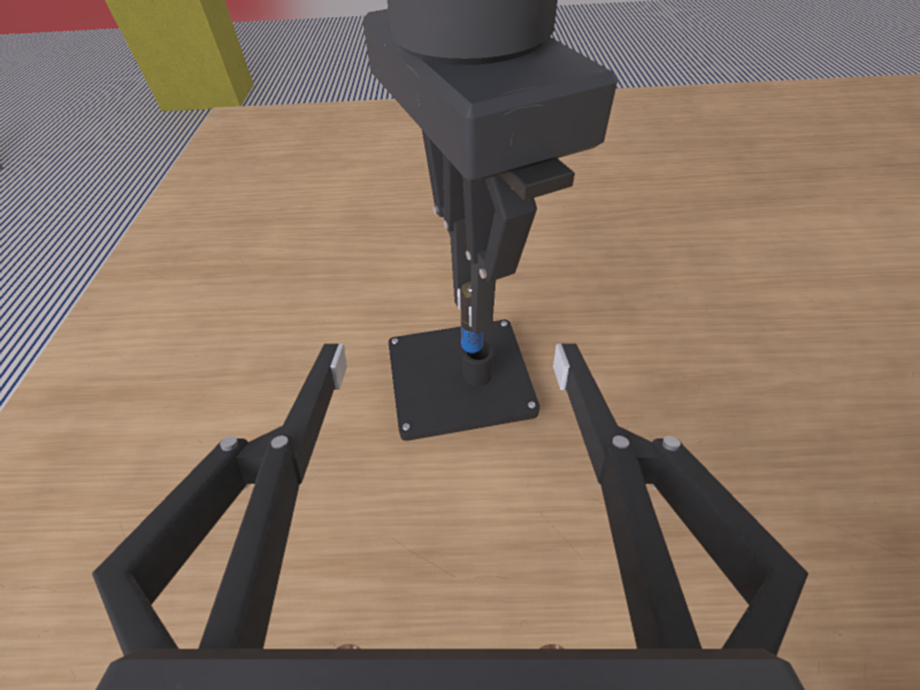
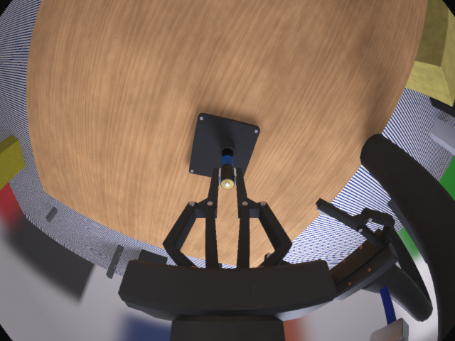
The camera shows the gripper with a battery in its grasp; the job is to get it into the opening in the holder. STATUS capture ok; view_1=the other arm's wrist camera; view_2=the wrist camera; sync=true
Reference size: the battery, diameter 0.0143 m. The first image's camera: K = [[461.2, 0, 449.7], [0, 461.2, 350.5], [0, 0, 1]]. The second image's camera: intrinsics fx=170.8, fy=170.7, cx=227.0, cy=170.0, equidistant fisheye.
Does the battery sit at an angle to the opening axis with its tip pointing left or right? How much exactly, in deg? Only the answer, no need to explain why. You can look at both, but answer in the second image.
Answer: 0°

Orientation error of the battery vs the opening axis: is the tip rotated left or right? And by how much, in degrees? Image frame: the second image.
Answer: 0°

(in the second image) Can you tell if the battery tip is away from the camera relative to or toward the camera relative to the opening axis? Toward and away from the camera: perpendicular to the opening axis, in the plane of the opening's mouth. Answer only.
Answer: away

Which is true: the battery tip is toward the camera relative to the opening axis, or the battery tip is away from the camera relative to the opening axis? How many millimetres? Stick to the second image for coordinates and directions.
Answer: away, 4 mm

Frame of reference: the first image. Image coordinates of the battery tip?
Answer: (472, 344)

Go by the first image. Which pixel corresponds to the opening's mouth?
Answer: (478, 351)

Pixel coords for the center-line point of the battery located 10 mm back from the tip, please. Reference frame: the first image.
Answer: (472, 334)

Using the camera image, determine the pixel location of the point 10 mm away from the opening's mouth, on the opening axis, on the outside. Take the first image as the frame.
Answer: (478, 341)

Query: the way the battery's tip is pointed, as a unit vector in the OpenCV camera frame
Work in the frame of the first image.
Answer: [0.04, 0.63, 0.78]

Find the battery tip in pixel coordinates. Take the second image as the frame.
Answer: (227, 160)

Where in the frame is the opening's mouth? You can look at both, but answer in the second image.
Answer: (227, 153)

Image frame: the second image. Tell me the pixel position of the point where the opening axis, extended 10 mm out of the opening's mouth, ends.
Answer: (227, 157)

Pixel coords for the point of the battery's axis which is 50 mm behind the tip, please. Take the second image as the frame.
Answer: (227, 184)

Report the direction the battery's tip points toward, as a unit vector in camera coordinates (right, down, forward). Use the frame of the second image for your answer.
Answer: [0.00, -0.54, 0.84]

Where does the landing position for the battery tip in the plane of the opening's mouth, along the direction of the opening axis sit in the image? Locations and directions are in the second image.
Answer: (227, 156)

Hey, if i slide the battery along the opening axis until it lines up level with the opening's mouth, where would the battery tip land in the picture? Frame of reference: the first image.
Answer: (472, 353)

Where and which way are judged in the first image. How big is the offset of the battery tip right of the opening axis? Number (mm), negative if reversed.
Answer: -4
